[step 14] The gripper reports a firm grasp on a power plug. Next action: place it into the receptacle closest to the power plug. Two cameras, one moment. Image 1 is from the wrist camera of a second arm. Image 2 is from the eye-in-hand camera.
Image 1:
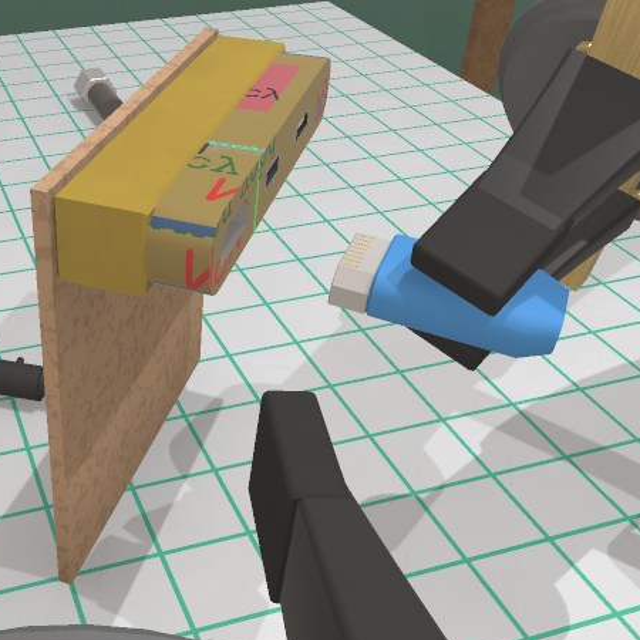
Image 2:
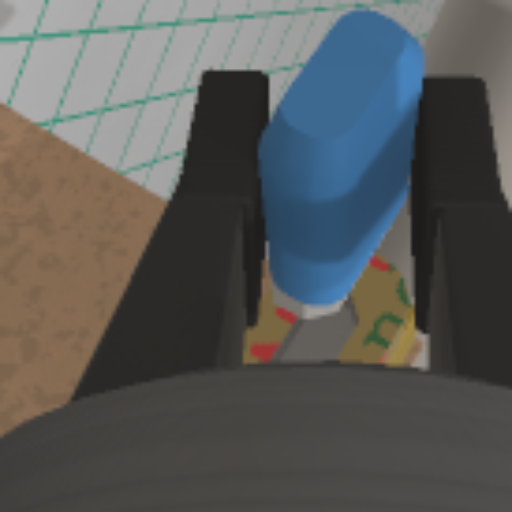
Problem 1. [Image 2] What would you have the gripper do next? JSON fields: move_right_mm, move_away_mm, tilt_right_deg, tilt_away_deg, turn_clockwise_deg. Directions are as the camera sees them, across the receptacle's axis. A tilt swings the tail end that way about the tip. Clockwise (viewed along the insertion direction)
{"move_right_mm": -3.9, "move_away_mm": -5.9, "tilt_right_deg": 1, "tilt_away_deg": -4, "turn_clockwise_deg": 1}
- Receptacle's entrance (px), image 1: (235,229)
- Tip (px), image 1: (344,263)
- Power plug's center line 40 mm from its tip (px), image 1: (533,314)
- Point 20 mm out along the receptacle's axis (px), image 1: (318,244)
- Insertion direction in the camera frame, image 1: [-0.92, -0.22, 0.33]
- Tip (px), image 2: (339,254)
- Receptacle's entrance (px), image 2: (310,348)
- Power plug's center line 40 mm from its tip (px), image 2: (344,98)
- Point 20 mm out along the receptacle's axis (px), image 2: (310,309)
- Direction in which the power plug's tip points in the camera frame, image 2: [-0.03, 0.61, 0.79]
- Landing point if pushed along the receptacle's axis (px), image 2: (336,314)
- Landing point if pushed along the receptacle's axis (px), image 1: (226,240)
